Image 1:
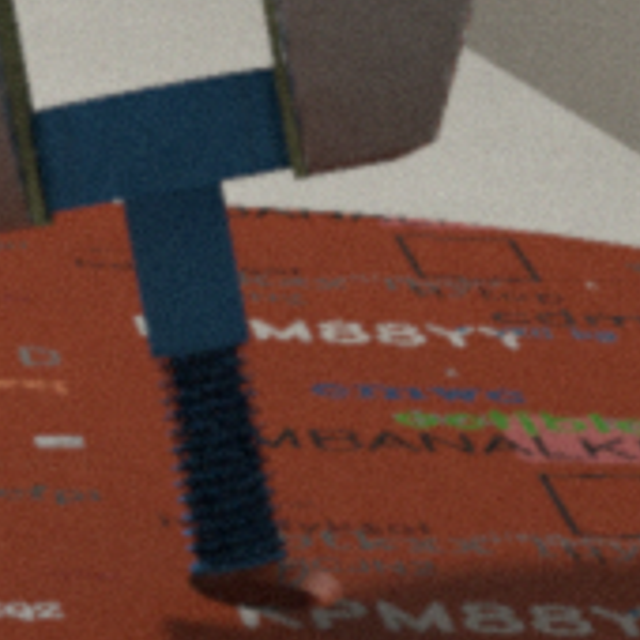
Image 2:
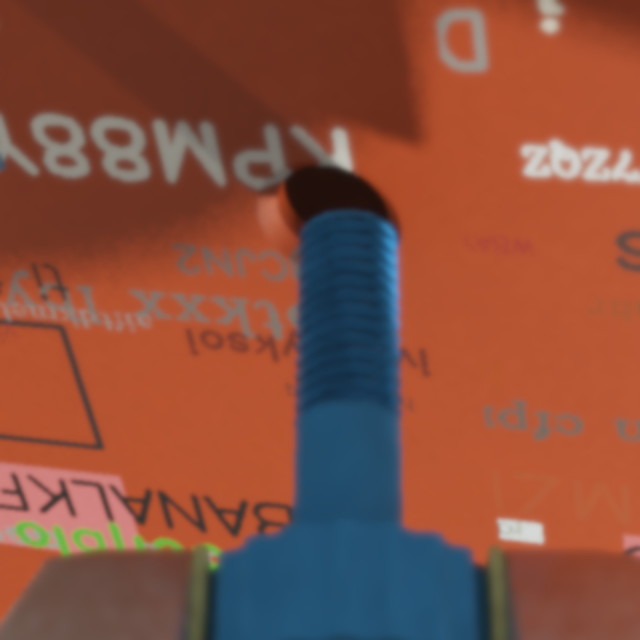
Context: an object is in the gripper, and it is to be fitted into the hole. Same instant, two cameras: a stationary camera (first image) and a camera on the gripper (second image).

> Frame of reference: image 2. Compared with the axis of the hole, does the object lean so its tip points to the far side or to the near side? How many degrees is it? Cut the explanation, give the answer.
near side, 8.7°
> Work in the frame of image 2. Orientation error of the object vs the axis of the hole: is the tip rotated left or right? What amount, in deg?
left, 17.9°
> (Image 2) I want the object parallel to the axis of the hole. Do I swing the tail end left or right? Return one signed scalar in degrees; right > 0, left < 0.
-17.9
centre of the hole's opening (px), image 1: x=265, y=585
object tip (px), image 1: x=240, y=565
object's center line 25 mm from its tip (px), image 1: x=161, y=134
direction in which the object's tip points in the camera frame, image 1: [0.18, 0.98, 0.13]
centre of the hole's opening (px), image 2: x=328, y=220
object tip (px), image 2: x=348, y=237
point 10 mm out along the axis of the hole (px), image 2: x=280, y=335
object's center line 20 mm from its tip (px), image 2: x=348, y=549
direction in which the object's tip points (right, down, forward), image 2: [0.00, -0.80, 0.59]
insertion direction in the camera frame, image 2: [0.26, -0.63, 0.74]
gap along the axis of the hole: 1.1 mm
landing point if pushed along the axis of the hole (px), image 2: x=352, y=225
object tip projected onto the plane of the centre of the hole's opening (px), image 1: x=239, y=583
